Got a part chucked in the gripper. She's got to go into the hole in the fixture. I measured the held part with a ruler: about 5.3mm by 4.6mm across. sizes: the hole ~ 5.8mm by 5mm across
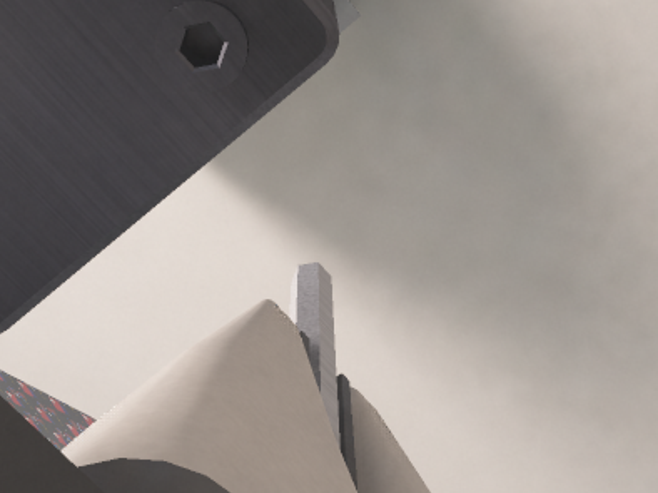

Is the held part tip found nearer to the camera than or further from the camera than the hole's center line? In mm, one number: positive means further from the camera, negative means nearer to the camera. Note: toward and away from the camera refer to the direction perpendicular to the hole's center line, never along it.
26

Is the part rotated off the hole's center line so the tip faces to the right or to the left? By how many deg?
0°

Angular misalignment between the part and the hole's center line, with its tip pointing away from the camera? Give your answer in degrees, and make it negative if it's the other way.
0

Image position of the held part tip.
[311, 278]

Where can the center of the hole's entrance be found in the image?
[201, 47]

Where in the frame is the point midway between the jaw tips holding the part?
[310, 366]

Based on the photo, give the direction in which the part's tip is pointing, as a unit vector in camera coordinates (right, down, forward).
[-0.01, -0.28, 0.96]

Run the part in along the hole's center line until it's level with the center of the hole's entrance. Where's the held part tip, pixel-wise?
[311, 263]
